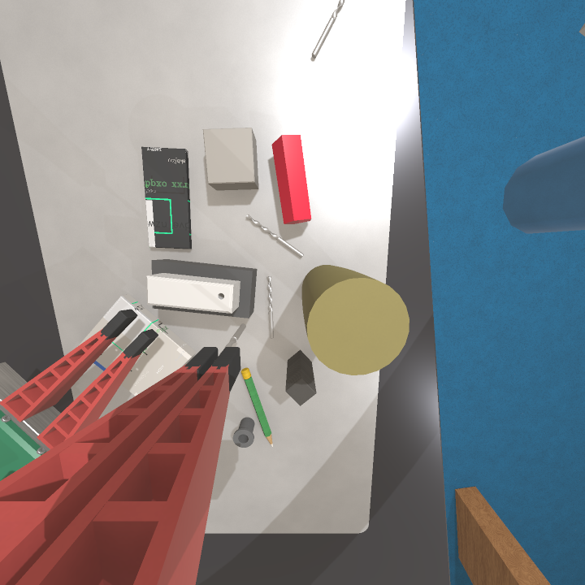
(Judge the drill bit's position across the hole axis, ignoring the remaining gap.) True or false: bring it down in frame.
False
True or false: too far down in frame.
True
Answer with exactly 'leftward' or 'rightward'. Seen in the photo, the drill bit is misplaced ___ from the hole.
rightward
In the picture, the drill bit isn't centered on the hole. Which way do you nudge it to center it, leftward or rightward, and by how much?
Leftward, 16.4 mm
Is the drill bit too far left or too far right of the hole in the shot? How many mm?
Right, 16.4 mm
